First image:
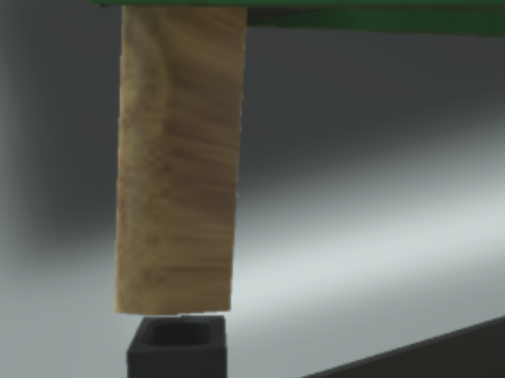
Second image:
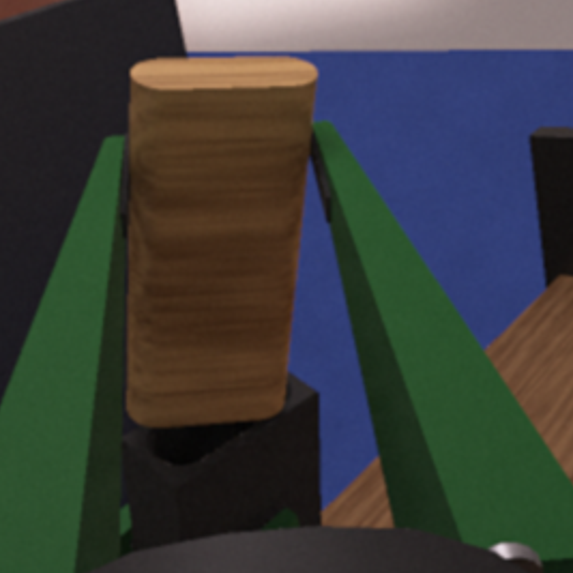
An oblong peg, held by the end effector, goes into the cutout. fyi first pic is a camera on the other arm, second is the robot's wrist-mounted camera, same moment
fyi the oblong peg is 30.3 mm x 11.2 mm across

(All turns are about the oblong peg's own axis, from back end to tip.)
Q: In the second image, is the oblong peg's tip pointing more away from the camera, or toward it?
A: Away
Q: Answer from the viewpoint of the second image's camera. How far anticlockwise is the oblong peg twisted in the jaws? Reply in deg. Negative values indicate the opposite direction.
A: 7
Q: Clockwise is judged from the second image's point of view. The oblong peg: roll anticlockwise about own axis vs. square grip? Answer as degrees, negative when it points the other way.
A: 7
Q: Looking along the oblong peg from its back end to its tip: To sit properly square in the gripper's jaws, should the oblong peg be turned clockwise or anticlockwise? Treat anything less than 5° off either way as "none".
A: Clockwise
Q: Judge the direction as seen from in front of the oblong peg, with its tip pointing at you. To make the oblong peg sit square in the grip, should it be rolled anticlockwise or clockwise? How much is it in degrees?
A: Anticlockwise, 7°
